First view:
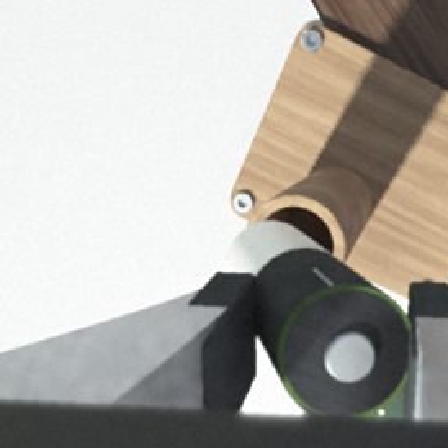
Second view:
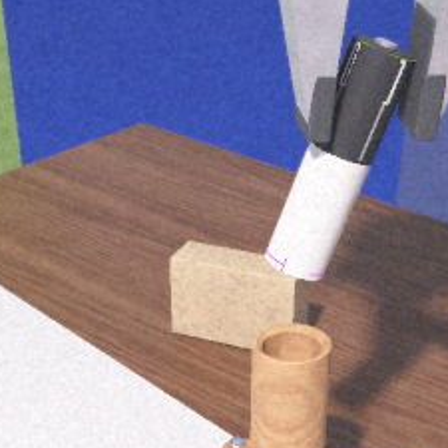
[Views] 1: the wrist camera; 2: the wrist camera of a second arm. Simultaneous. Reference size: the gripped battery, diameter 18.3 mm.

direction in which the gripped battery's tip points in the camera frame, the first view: [-0.31, -0.25, 0.92]
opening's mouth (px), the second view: (291, 342)
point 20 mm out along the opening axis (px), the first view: (277, 264)
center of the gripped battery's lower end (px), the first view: (270, 264)
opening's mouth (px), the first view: (294, 246)
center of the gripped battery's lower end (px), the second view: (293, 266)
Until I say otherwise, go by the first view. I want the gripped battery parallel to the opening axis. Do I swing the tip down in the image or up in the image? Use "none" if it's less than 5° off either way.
none
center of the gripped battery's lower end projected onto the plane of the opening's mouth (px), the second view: (290, 340)
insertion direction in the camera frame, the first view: [0.05, -0.29, 0.96]
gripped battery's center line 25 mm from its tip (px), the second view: (326, 187)
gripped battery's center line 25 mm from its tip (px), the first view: (292, 289)
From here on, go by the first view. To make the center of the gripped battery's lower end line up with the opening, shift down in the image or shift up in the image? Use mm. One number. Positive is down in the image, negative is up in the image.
1
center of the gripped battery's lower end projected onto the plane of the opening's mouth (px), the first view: (292, 242)
